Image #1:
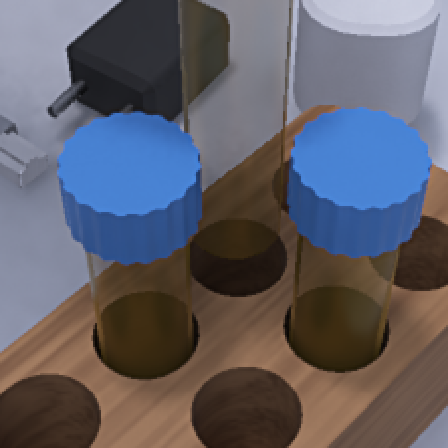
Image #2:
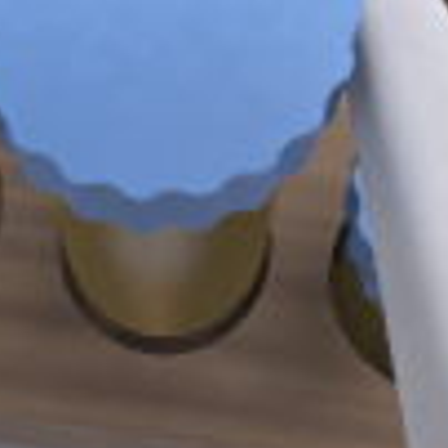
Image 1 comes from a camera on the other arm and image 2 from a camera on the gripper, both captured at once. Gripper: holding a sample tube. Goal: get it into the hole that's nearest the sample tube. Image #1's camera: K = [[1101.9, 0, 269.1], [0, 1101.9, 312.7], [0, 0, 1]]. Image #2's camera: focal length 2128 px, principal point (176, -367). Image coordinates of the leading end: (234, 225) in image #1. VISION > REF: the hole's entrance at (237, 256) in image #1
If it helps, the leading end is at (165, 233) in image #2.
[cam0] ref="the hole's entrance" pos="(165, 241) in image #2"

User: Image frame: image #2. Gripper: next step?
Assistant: It's lined up and straight, so slide it straight in.
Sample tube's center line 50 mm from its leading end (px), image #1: (236, 56)
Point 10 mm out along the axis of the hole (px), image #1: (237, 229)
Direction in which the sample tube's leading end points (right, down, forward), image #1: [-0.03, 0.58, 0.81]
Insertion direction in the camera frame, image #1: [-0.03, 0.59, 0.81]
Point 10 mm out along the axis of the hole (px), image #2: (164, 227)
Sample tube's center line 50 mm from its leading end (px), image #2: (163, 140)
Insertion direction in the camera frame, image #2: [0.01, 0.41, 0.91]
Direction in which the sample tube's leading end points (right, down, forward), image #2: [0.00, 0.41, 0.91]
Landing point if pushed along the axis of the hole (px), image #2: (166, 249)
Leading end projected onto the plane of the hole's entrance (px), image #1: (234, 255)
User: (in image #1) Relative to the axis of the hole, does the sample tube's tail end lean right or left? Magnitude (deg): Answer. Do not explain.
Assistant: 0°
